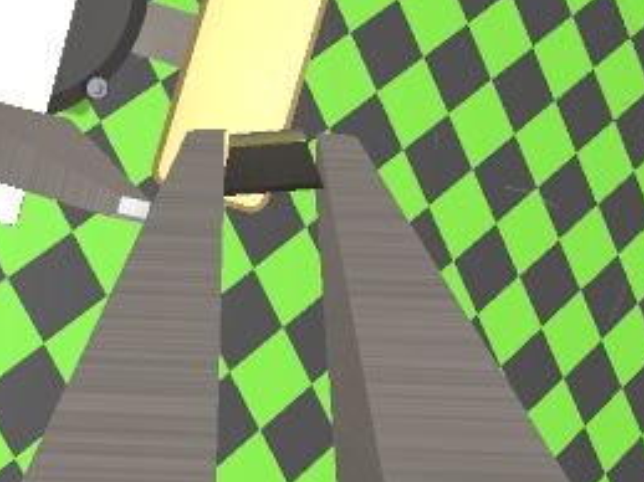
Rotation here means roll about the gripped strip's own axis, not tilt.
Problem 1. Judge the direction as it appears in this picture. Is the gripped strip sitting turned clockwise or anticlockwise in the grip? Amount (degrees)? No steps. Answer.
7° anticlockwise
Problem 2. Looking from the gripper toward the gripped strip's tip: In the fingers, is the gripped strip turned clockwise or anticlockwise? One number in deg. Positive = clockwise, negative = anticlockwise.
-7
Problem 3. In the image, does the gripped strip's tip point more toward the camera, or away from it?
away
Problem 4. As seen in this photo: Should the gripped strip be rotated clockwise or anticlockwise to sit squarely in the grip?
clockwise
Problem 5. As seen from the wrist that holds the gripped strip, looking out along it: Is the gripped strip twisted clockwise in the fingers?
no
